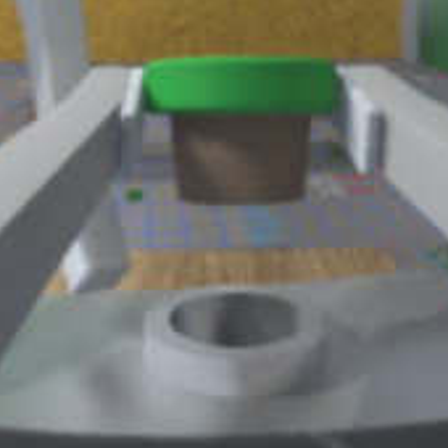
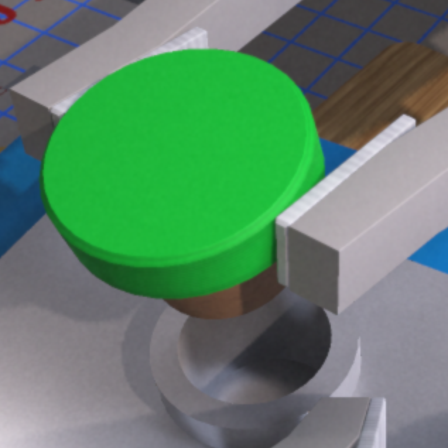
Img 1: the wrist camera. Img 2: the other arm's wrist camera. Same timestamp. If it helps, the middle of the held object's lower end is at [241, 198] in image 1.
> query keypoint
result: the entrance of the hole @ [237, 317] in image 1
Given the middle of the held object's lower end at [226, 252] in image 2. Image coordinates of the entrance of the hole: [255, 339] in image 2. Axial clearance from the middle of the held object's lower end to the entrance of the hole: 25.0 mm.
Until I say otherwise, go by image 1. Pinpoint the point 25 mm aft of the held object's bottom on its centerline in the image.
[240, 71]
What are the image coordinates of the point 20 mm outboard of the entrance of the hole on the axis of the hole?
[238, 225]
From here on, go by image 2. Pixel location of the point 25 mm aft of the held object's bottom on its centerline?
[178, 152]
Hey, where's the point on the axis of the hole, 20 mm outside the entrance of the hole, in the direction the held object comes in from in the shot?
[239, 266]
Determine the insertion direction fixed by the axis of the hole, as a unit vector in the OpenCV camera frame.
[-0.02, 0.64, 0.77]
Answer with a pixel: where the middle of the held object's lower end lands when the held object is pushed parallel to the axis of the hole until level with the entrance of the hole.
[247, 344]
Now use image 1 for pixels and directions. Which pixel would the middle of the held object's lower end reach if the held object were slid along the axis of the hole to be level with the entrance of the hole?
[239, 314]
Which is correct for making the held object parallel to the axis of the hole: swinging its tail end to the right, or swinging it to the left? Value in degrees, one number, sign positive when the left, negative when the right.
-1
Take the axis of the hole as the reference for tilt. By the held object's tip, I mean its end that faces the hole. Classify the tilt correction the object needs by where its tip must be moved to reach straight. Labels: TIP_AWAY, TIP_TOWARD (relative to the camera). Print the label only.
TIP_AWAY
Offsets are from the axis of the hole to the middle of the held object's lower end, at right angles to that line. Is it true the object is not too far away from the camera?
No
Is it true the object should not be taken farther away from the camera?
Yes
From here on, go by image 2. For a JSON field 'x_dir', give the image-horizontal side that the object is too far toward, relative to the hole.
left
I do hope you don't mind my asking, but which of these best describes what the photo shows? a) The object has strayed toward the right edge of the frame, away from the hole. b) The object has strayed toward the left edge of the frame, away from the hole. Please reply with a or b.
b
